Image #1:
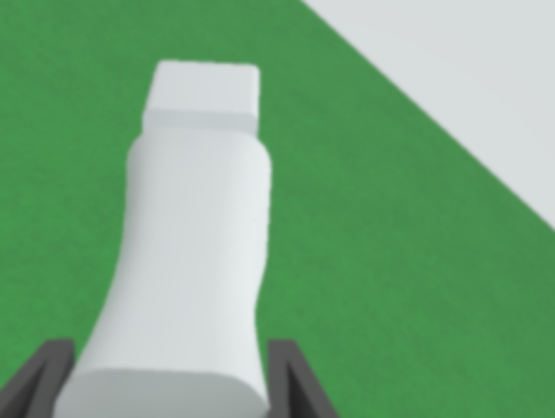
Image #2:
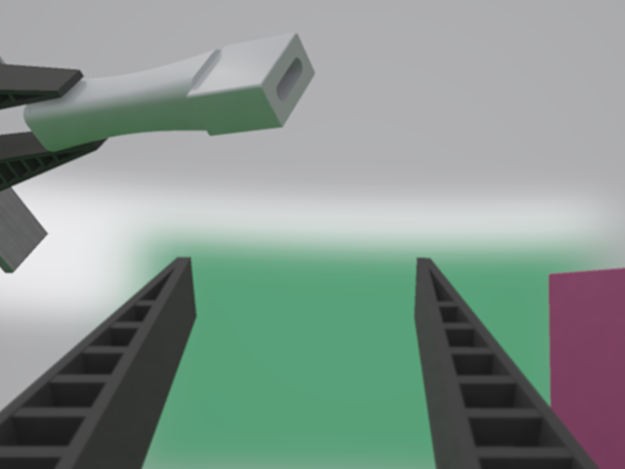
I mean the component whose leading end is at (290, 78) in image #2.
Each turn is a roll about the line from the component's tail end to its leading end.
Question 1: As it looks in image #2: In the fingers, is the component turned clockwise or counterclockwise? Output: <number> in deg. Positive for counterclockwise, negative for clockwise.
3
